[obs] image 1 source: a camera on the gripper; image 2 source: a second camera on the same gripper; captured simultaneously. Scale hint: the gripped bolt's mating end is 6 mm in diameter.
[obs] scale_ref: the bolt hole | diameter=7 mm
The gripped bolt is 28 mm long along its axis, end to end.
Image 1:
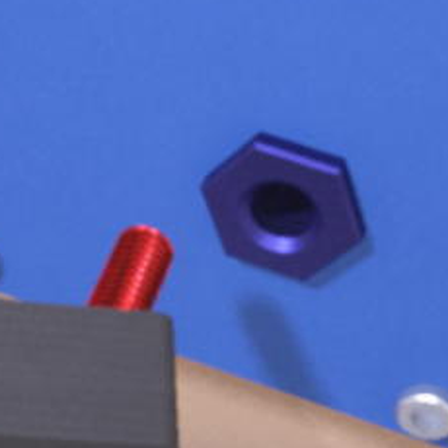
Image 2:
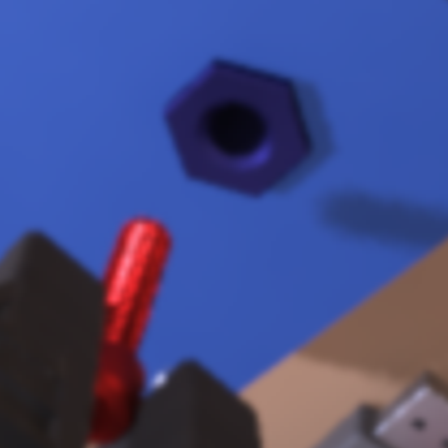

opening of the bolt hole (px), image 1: (279, 216)
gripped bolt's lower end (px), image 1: (146, 247)
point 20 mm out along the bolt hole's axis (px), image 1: (223, 345)
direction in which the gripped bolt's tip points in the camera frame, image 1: [0.31, -0.74, 0.59]
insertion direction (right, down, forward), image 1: [0.34, -0.70, 0.62]
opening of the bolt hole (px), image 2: (235, 135)
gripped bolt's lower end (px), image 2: (146, 238)
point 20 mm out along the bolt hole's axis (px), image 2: (197, 230)
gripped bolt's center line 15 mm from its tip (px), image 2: (116, 322)
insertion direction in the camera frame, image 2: [0.21, -0.48, 0.85]
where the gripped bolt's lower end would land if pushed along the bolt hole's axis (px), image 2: (170, 185)
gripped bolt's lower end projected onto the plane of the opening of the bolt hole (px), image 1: (182, 179)

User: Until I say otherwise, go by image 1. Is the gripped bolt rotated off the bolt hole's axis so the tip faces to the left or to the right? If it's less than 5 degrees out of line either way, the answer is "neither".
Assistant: neither
